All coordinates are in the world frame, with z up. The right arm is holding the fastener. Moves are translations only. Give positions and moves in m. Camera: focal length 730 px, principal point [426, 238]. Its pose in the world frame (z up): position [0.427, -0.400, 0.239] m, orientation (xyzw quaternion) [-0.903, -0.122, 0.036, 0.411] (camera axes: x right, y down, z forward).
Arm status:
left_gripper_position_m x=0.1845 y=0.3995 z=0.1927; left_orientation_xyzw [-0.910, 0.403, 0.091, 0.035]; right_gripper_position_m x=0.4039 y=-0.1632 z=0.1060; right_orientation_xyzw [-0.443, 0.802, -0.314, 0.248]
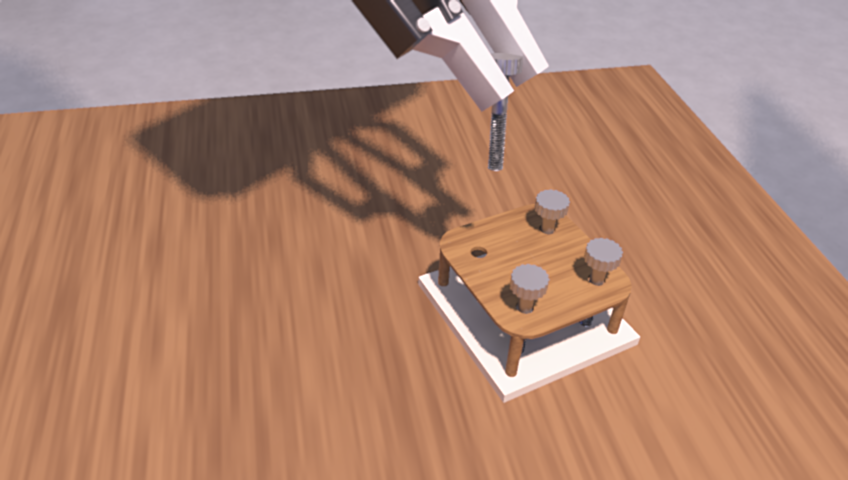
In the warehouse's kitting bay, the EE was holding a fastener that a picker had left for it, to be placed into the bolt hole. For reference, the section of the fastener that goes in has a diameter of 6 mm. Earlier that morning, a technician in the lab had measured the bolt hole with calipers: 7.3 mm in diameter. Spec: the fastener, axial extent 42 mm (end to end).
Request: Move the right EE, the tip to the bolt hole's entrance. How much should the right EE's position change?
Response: x=-0.0029 y=0.0013 z=-0.0450
